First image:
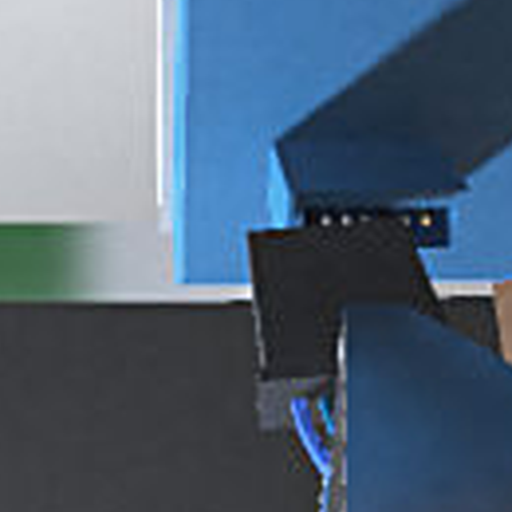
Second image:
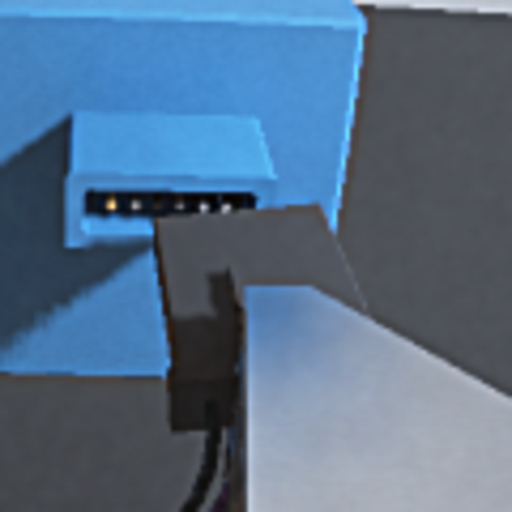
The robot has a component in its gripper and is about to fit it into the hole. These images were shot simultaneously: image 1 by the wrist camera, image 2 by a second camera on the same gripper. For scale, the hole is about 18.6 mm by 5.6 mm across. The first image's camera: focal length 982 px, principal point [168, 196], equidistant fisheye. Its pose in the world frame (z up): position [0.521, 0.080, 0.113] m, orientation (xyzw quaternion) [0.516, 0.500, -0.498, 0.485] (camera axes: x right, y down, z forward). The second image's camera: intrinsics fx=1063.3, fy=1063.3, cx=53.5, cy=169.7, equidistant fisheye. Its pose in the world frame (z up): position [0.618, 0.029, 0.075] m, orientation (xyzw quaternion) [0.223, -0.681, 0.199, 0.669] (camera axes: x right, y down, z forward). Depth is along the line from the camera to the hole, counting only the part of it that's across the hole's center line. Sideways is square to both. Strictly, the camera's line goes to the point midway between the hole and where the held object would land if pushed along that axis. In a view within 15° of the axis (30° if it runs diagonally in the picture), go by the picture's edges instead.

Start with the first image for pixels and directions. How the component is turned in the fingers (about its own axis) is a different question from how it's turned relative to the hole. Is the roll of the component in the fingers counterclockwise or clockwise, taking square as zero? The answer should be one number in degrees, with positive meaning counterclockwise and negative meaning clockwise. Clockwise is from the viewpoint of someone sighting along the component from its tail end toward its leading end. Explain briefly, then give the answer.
Across its leading end, its midline runs from [247, 248] to [403, 234]
Square in the fingers, that would run from [247, 241] to [402, 242]
So it's rolled about 6° counterclockwise
Answer: 6
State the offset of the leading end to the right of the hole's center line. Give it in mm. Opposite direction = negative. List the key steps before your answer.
Leading end at [326, 241], hole at [379, 227]
Gap along the axis ≈ 3.2 mm
Pushed straight in, it lands at [321, 228]
Its miss has a component of 54.3 px left
Scale that way ≈ 8.54 px/mm
Offset = 54.3 / 8.54 = 6.4 mm
Answer: -6.4
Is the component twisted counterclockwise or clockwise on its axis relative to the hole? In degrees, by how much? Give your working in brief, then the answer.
Across its leading end, its midline runs from [247, 248] to [403, 234]
Matched to the hole, that would run from [247, 241] to [402, 242]
So it's rolled about 6° counterclockwise
Answer: 6 degrees counterclockwise
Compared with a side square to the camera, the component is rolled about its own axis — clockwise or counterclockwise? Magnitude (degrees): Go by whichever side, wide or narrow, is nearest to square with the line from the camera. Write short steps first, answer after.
Across its leading end, its midline runs from [247, 248] to [403, 234]
Square to the camera, that would run from [249, 263] to [402, 220]
So it's rolled about 12° clockwise
Answer: 12 degrees clockwise
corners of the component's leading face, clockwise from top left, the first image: [245, 229], [403, 215], [403, 253], [248, 267]
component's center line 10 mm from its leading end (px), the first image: [339, 288]
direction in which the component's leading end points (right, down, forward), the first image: [0.00, -0.45, 0.89]
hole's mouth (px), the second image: [170, 213]
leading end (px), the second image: [237, 229]
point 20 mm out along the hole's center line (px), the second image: [182, 323]
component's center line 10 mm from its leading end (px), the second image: [252, 280]
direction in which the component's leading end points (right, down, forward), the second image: [0.00, -0.45, 0.89]
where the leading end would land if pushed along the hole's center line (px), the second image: [234, 214]
